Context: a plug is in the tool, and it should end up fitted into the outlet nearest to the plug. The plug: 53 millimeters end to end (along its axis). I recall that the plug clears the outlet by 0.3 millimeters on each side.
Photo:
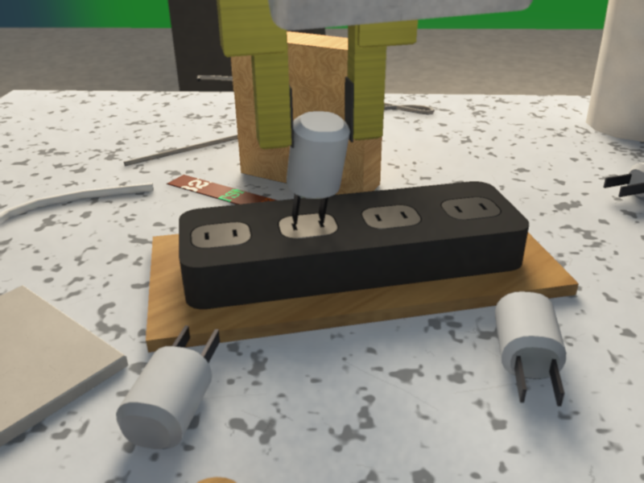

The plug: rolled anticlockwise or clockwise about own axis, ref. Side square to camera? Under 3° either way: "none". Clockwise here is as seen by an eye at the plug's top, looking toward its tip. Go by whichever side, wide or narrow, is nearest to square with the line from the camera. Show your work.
Across its tip, its midline runs from (292, 220) to (322, 219)
Square to the camera, that would run from (292, 217) to (322, 222)
So it's rolled about 17° anticlockwise
Answer: Anticlockwise
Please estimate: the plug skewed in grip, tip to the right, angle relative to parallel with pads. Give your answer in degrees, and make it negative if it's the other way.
-5
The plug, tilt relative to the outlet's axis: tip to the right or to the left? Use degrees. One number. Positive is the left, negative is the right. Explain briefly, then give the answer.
Tip at (307, 219)
50 mm back along its center line: (321, 127)
If it were straight, that would be at (305, 115)
The difference has a component of 15.7 px to the right
At about 2.4 px/mm, that's 15.7 / 2.4 = 6.5 mm
Its top leans asin(6.5 / 50) = 7° that way, so its tip points to the left
Answer: 7
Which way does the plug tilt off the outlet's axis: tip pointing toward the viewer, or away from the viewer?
Away
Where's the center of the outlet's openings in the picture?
(307, 225)
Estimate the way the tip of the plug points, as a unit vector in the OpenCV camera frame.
[-0.13, 0.73, 0.67]
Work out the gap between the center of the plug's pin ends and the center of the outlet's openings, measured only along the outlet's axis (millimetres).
2.9 mm
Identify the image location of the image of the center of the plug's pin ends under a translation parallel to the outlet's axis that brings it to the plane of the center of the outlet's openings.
(307, 225)
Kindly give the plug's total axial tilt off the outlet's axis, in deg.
14°
